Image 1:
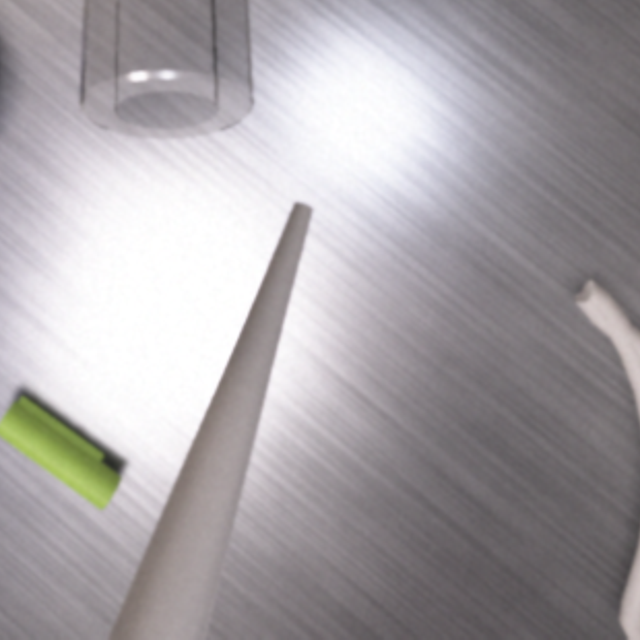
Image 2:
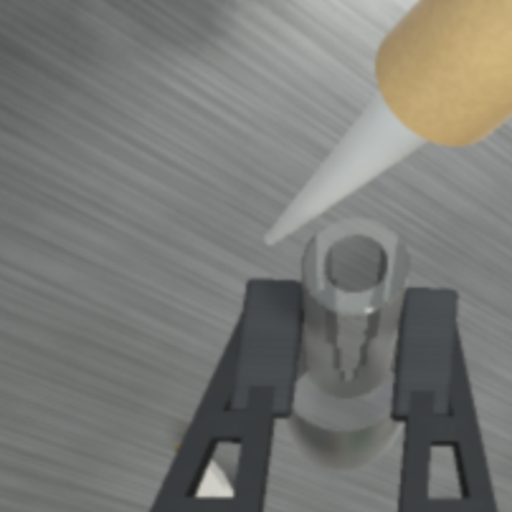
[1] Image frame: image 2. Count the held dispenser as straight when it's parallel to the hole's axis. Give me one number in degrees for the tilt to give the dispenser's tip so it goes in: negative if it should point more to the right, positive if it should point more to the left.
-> -21.8°
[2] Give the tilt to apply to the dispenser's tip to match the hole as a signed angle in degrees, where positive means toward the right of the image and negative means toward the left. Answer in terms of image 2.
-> +21.8°
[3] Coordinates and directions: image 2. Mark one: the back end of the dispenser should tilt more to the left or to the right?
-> left
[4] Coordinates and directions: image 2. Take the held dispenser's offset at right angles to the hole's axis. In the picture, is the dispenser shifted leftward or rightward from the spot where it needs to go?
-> It's shifted leftward.
